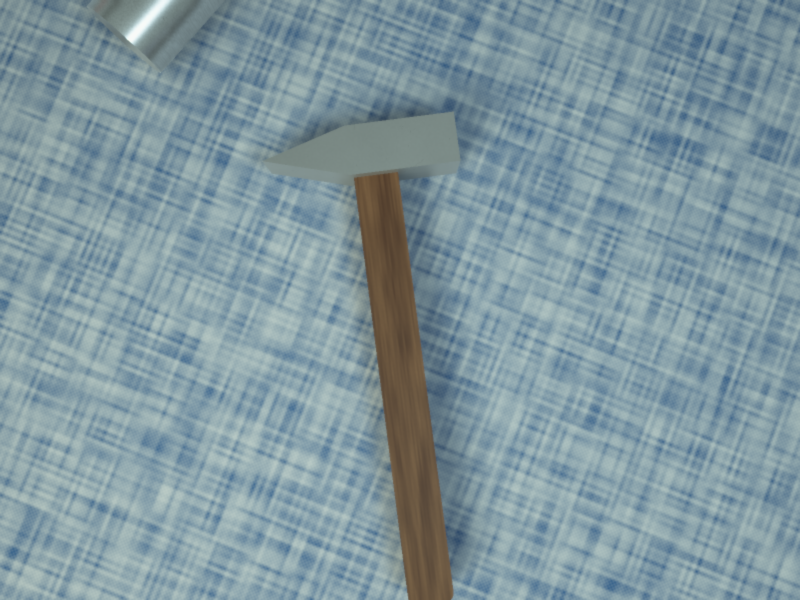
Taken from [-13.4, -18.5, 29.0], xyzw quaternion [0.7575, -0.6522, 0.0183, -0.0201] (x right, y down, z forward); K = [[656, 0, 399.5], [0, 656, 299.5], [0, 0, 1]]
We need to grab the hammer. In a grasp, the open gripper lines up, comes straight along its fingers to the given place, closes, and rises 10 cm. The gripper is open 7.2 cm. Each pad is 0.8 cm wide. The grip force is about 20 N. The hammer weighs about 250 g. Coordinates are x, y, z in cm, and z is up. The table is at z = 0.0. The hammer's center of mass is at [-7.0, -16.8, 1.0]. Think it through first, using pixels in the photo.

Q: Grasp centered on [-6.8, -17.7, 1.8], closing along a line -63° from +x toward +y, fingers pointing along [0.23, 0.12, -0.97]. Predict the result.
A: Open fingertips: [323, 204] and [486, 150]
Their height above the table: 1.8 cm
Way in: clear.
The fingers overlap it by 0.3 cm from their tips.
They meet a corner or a slope.
That's too steep for friction to hold.
Answer: It slips out as the fingers close.
